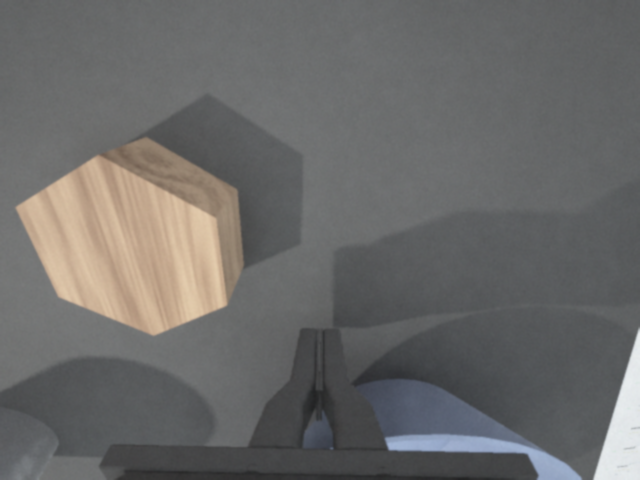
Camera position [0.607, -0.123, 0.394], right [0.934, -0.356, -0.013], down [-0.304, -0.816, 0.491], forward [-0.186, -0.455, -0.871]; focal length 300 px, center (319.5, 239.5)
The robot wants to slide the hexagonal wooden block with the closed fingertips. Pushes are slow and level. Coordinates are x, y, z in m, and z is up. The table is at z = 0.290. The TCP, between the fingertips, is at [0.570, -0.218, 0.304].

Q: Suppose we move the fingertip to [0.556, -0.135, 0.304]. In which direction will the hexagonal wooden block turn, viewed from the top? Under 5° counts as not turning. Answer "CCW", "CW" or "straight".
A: CCW
